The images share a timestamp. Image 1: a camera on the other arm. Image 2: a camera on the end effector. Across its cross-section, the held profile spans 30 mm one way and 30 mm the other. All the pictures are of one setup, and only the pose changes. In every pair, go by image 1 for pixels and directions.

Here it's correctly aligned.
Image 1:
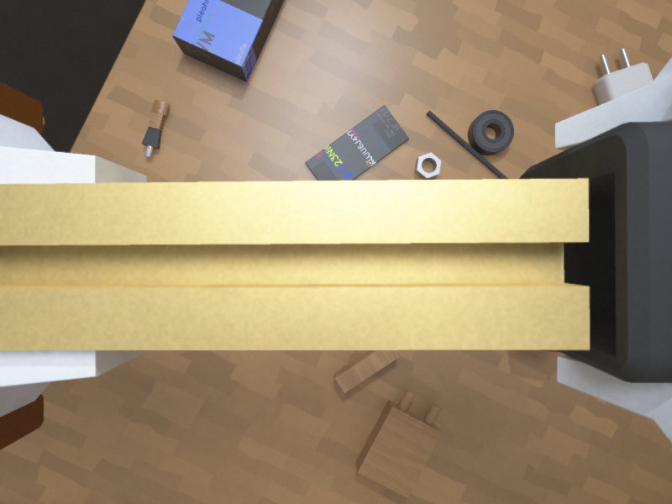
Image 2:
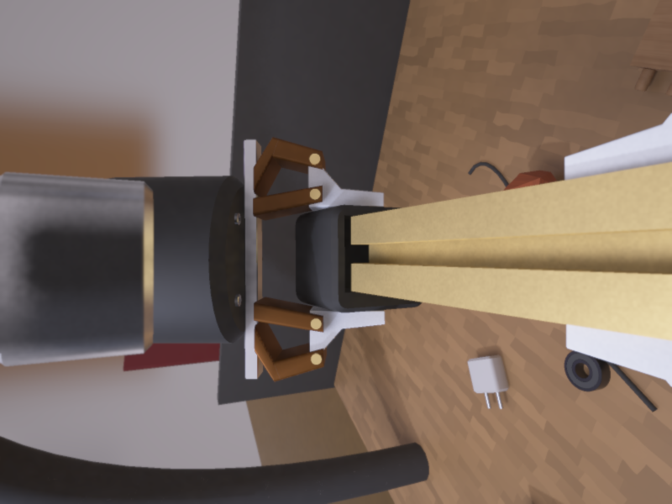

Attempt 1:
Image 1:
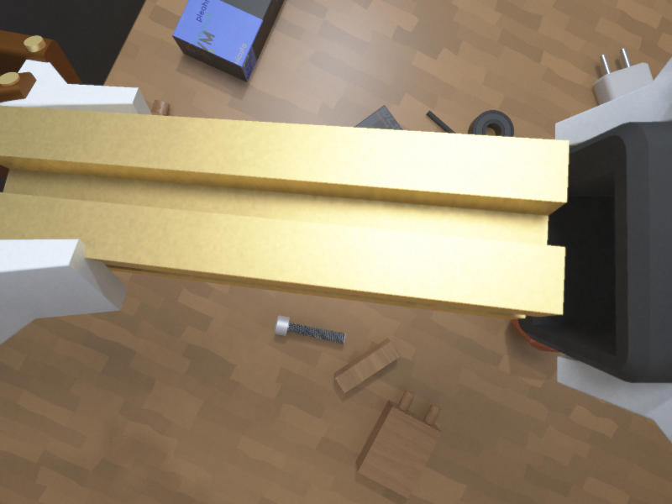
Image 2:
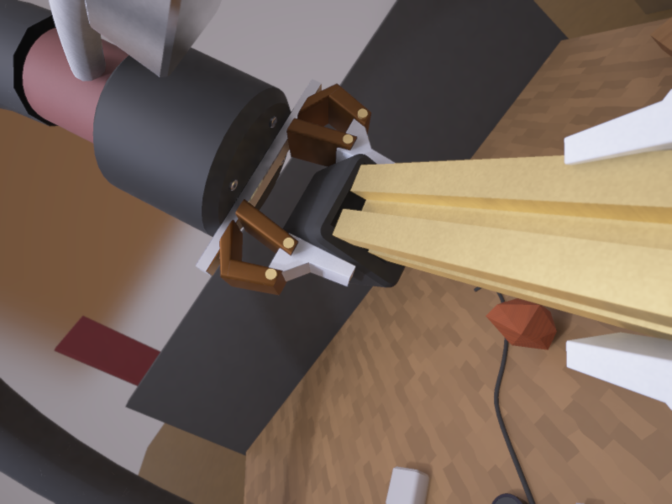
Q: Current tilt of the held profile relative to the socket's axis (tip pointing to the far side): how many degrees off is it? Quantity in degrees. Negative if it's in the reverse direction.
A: -7

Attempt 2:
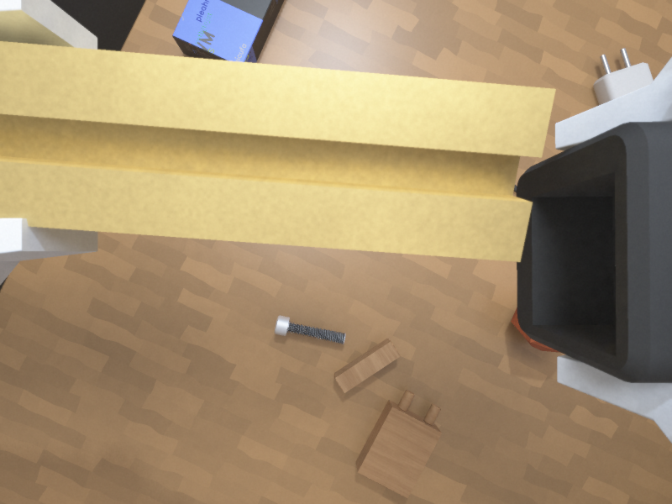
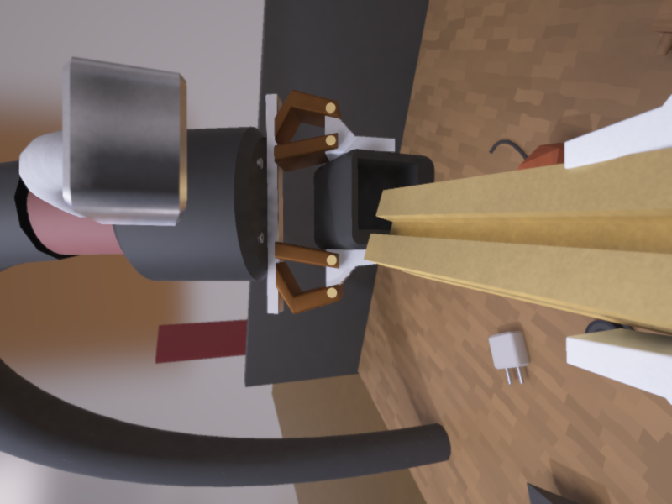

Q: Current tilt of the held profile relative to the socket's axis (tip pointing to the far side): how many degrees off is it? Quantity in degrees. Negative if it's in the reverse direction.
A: 3

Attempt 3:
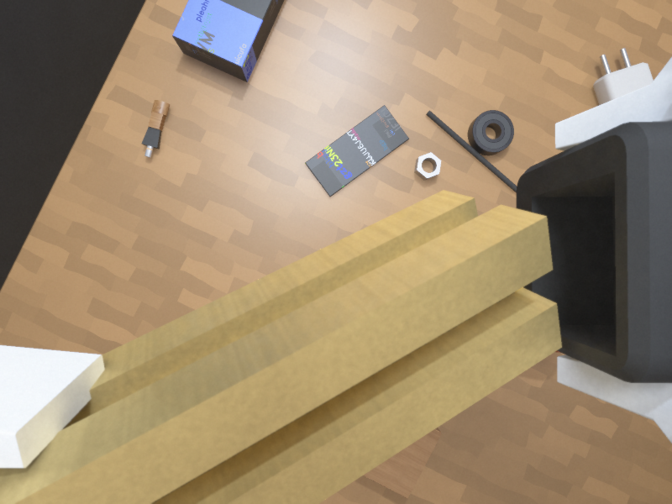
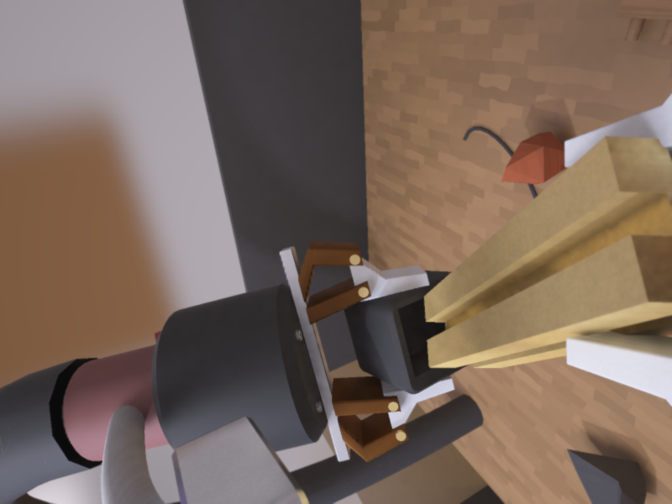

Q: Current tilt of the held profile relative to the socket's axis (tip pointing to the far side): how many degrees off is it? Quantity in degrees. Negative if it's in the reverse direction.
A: 15

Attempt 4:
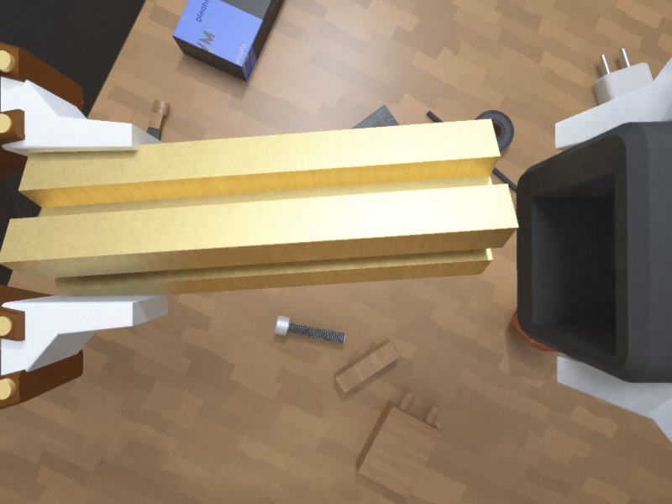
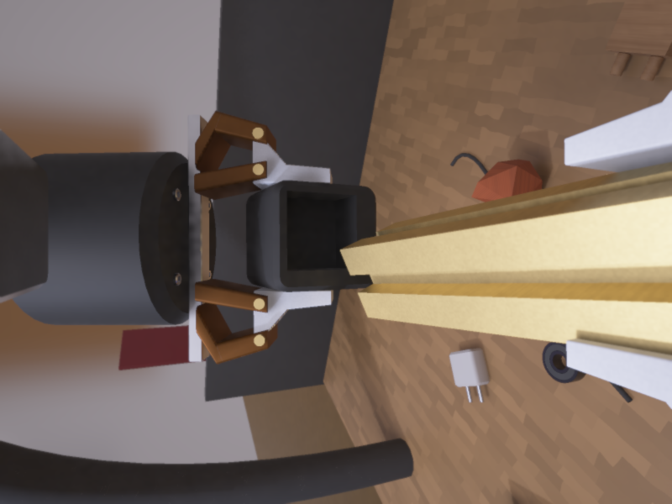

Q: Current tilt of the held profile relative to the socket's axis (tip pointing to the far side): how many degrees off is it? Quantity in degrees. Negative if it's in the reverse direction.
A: 0

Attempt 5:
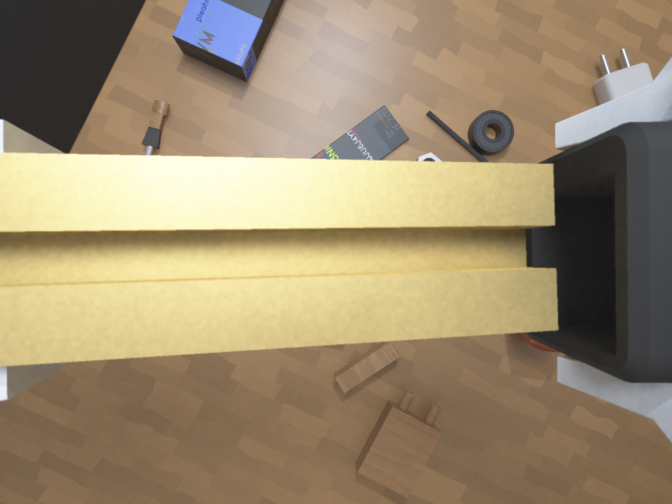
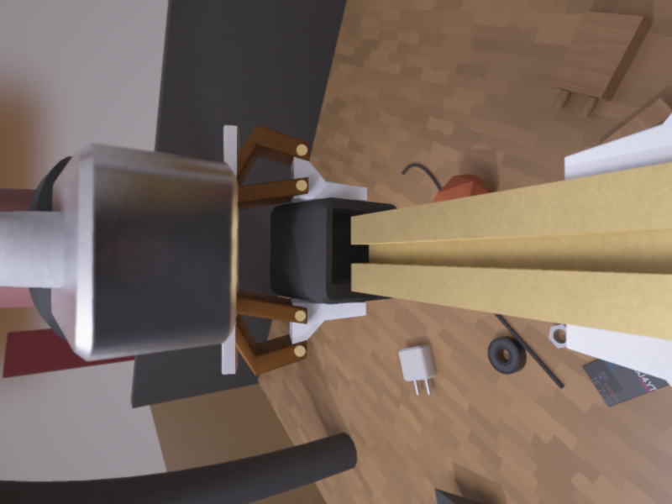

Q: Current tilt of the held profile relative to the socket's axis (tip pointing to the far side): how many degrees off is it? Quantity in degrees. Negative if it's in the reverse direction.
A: 12
